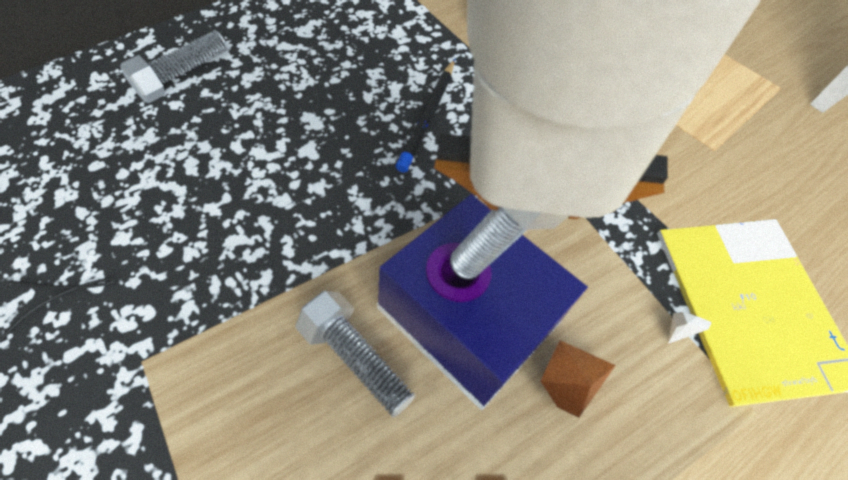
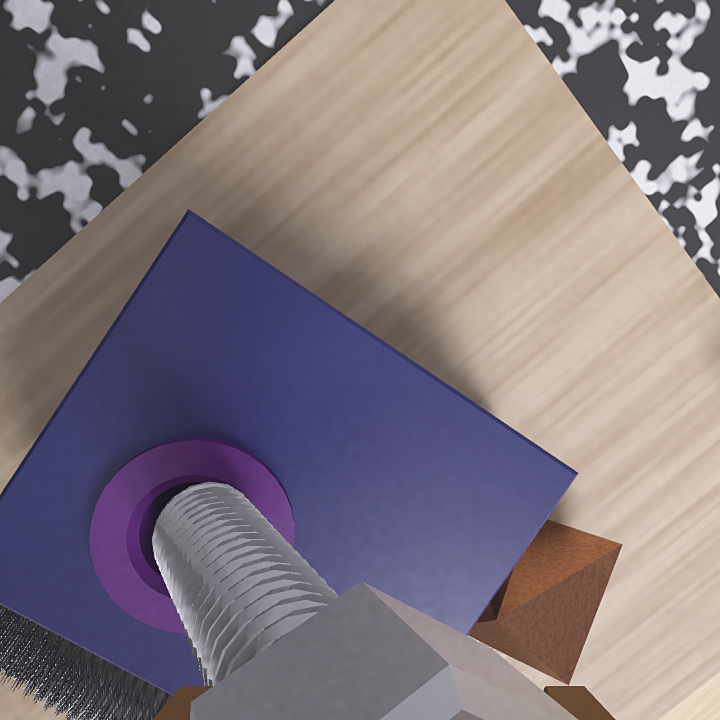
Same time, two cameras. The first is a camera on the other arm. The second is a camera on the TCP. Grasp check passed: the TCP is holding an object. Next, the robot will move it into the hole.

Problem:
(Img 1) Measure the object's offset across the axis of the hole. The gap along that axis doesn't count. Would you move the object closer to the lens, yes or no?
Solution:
Yes
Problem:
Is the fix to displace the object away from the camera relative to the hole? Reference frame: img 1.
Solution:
No
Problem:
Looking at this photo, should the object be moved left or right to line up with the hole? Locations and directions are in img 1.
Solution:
It should be moved left.
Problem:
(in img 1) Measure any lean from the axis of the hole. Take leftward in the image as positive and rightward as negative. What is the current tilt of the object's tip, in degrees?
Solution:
16.5°
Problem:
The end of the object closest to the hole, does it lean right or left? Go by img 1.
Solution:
It leans left.
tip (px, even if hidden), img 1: (465, 263)
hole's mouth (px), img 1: (459, 270)
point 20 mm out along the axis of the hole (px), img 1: (464, 252)
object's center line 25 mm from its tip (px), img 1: (485, 243)
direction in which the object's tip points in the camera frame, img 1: [-0.38, 0.48, 0.79]
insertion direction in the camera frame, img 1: [-0.10, 0.55, 0.83]
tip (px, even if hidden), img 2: (205, 532)
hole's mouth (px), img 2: (194, 538)
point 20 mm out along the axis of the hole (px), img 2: (180, 584)
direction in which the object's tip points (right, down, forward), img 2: [-0.41, -0.09, 0.91]
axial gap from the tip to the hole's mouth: 4.1 mm
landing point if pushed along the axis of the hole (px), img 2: (207, 524)
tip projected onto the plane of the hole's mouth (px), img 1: (463, 267)
